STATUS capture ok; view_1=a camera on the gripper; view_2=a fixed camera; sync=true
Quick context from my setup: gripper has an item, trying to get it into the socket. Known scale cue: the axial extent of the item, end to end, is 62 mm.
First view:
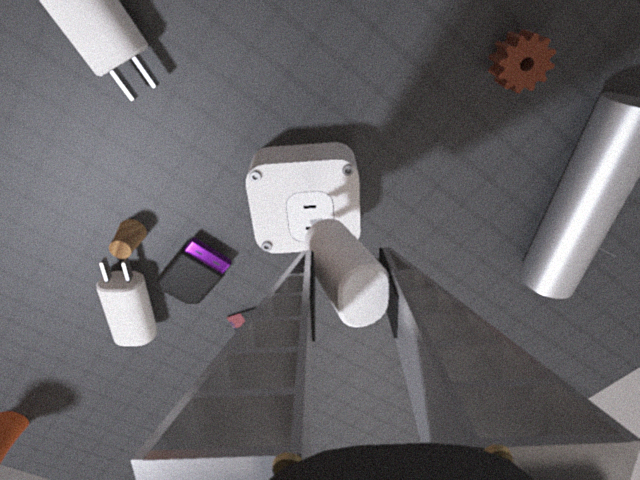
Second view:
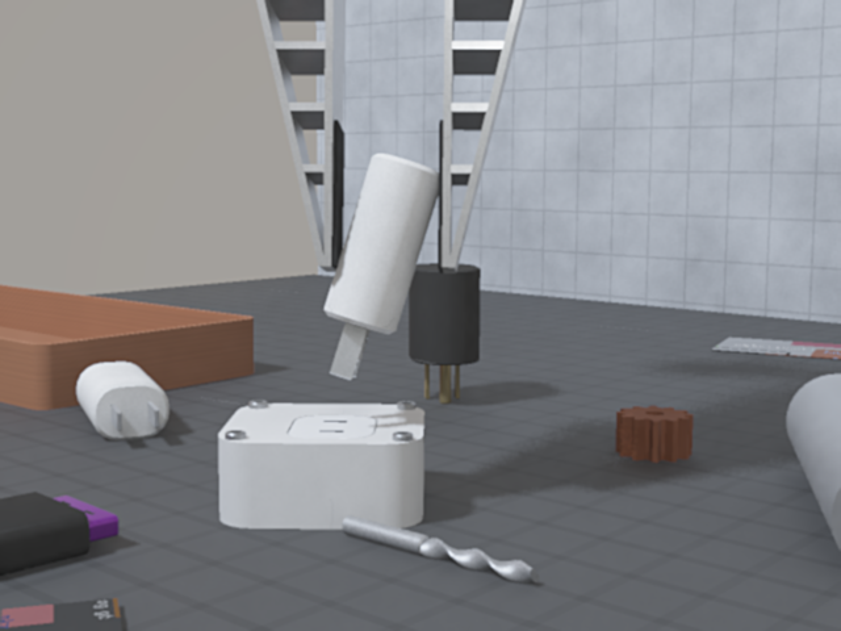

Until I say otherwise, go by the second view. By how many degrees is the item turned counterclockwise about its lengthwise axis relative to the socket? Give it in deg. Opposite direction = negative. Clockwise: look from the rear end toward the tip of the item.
-2
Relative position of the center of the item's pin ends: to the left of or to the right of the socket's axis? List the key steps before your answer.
Tip at (342, 375), socket at (333, 426)
Gap along the axis ≈ 14.6 mm
Pushed straight in, it lands at (343, 426)
Its miss has a component of 9.7 px right
Scale that way ≈ 3.53 px/mm
Offset = 9.7 / 3.53 = 2.7 mm
=> Right
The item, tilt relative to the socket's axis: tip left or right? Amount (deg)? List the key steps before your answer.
Tip at (342, 375)
50 mm back along its center line: (395, 206)
If it were straight, that would be at (342, 197)
The difference has a component of 54.1 px right
At about 3.58 px/mm, that's 54.1 / 3.58 = 15.1 mm
Its rear end leans asin(15.1 / 50) = 18° that way, so its tip points left
=> 18° left
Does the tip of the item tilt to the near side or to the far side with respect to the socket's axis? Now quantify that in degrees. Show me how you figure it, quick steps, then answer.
If it were straight, the item would be seen about 80° from end-on
It's seen about 85° from end-on
Its rear end leans 85 - 80 = 5° to the far side, so its tip points to the near side
=> 5° to the near side
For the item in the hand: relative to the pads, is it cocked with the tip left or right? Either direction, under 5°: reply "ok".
Left
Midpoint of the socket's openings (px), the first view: (310, 217)
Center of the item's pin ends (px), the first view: (316, 231)
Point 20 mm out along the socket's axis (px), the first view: (310, 238)
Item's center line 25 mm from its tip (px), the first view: (332, 254)
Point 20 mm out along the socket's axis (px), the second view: (333, 356)
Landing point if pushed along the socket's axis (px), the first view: (316, 216)
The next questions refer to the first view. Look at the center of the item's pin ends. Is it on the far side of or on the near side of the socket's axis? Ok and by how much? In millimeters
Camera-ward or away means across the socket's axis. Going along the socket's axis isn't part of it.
0.4 mm to the near side
